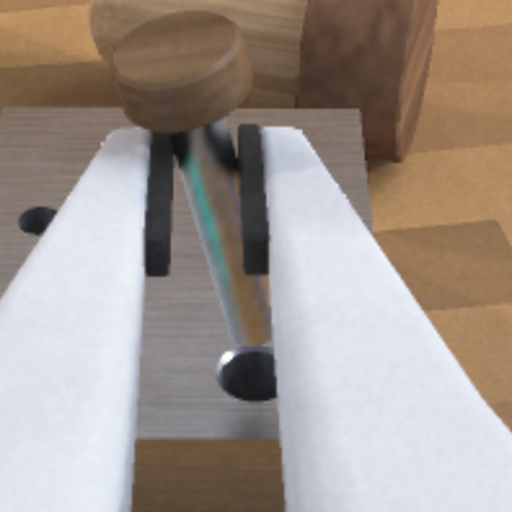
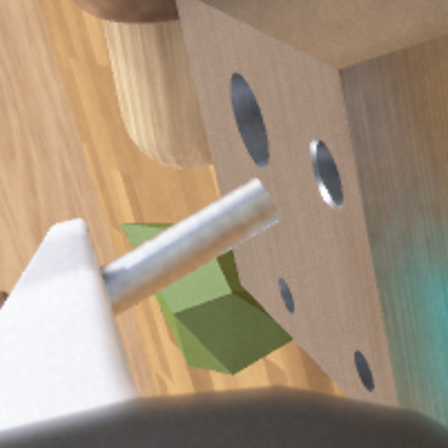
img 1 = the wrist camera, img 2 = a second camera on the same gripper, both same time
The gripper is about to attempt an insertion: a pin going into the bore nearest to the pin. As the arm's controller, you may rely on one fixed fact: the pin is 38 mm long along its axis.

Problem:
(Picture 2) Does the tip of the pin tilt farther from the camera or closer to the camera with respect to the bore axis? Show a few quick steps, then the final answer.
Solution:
If it were straight, the pin would be seen about 75° from end-on
It's seen about 80° from end-on
Its rear end leans 80 - 75 = 5° farther from the camera, so its tip points closer to the camera
Final answer: closer
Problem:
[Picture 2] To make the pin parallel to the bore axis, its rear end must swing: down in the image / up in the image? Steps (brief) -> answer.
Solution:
Tip at x=266, y=199
20 mm back along its center line: x=119, y=285
If it were straight, that would be at x=106, y=253
The difference has a component of 35.0 px down in the image
At about 8.62 px/mm, that's 35.0 / 8.62 = 4.1 mm
Its rear end leans asin(4.1 / 20) = 12° that way, so its tip points up in the image
Final answer: up
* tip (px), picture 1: x=255, y=327
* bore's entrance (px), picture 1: x=255, y=373
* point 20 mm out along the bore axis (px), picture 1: x=257, y=237
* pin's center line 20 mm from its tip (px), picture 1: x=215, y=187
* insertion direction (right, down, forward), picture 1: [-0.01, 0.80, 0.61]
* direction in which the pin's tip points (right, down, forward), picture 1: [0.21, 0.77, 0.60]
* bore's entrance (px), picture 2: x=326, y=174
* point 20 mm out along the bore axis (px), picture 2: x=169, y=227
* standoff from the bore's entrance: 8.2 mm
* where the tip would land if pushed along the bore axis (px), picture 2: x=330, y=177
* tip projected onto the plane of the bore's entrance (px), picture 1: x=254, y=380
